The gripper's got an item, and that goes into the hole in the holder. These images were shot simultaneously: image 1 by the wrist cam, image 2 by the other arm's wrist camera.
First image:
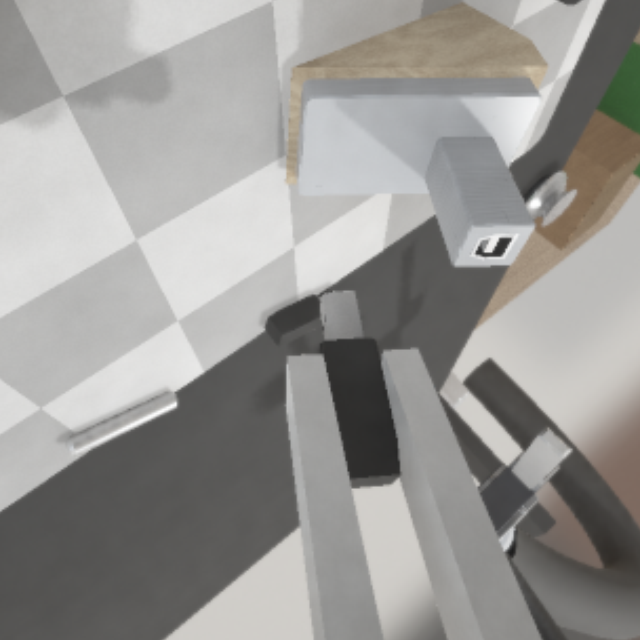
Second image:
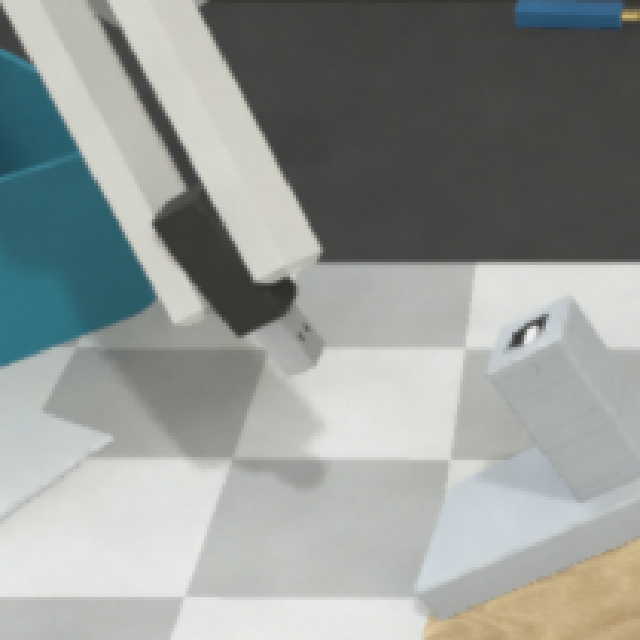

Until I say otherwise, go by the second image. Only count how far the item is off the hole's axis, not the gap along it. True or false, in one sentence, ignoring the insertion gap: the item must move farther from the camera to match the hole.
False, it must not move farther from the camera.

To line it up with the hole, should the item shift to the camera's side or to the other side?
the camera's side

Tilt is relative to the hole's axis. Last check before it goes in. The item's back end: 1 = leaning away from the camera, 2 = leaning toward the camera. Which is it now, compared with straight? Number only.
2

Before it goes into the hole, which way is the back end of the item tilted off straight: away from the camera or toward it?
The back end is tilted 3° toward the camera.

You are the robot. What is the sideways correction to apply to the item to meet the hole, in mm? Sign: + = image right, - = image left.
+36.8 mm

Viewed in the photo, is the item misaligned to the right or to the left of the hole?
Left
